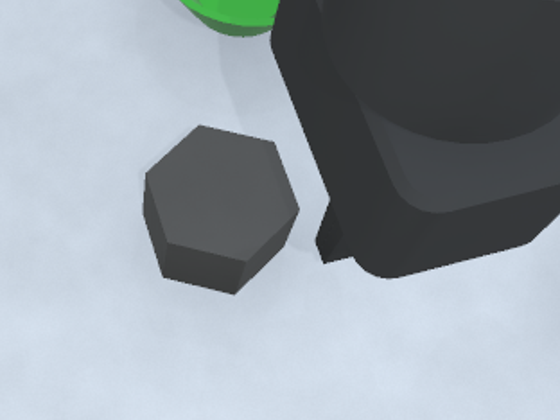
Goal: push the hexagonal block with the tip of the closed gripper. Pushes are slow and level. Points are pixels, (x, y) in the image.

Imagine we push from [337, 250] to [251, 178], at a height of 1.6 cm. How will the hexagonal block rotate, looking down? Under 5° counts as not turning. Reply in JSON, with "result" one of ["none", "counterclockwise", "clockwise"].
{"result": "counterclockwise"}
